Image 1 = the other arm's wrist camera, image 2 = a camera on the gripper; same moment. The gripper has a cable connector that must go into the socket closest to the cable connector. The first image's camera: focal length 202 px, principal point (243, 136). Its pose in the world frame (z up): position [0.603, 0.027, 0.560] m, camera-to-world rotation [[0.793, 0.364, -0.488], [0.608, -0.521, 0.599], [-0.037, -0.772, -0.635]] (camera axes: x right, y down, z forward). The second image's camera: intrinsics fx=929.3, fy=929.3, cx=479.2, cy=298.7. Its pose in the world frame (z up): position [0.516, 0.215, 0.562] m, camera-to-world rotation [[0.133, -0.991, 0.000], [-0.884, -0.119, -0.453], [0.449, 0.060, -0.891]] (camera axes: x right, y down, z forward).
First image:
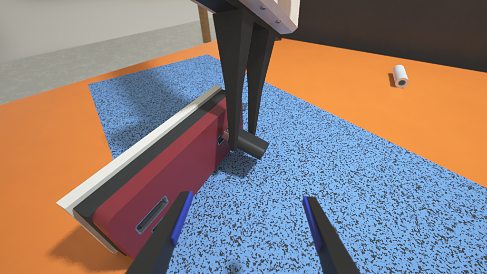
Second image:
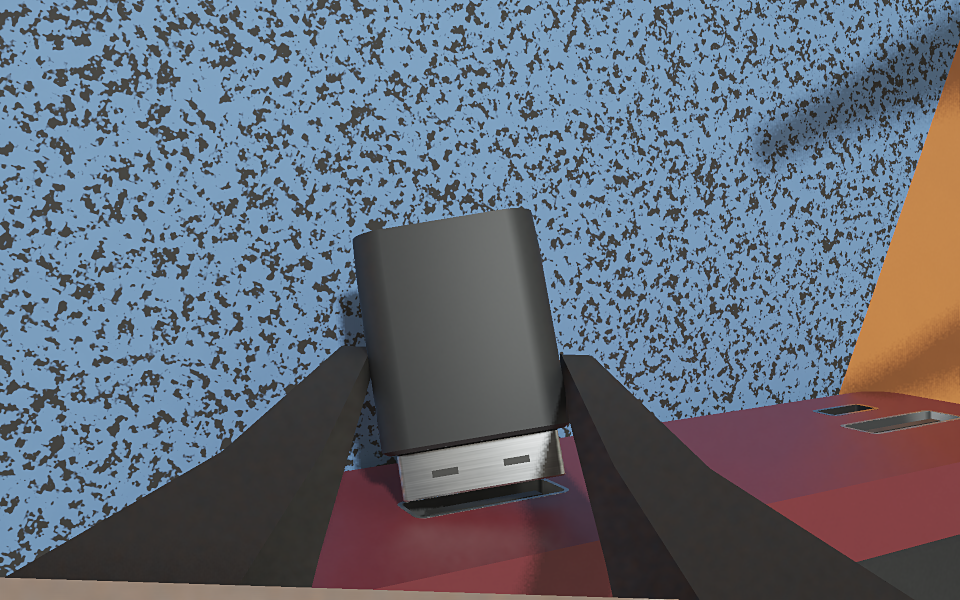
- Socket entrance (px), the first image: (225, 134)
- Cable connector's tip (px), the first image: (227, 131)
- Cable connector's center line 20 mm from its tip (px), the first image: (244, 140)
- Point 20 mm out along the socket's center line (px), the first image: (242, 139)
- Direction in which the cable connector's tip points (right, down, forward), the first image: [-0.87, -0.46, 0.17]
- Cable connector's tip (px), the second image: (484, 487)
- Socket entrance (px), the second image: (484, 497)
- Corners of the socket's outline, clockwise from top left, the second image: (399, 503), (541, 478), (567, 490), (420, 517)
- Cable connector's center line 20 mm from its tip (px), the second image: (464, 364)
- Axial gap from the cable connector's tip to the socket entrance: 2.6 mm
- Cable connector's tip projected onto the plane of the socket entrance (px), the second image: (485, 503)
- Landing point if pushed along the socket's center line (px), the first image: (225, 131)
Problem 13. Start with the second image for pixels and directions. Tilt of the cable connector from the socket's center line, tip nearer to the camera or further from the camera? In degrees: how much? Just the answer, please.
14.1° nearer
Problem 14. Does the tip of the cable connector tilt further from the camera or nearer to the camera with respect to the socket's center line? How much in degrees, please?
14.1° nearer
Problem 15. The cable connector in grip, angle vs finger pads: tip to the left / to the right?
Right
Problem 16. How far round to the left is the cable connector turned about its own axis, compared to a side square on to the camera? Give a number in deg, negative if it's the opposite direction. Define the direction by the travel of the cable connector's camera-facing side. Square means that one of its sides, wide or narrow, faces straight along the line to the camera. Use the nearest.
0.7
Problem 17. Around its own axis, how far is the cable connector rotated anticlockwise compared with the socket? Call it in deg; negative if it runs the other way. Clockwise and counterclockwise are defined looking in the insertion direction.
-26.0
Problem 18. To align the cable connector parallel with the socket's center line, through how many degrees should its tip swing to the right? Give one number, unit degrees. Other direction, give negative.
-7.6
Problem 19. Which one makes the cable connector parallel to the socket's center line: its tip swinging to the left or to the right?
Left
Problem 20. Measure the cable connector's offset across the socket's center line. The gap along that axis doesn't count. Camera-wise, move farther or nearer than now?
Farther
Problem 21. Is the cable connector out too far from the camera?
No
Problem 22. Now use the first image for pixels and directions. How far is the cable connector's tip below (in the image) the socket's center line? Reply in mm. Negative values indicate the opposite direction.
-3.4
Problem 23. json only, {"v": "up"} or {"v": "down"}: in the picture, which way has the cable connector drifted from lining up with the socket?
{"v": "up"}
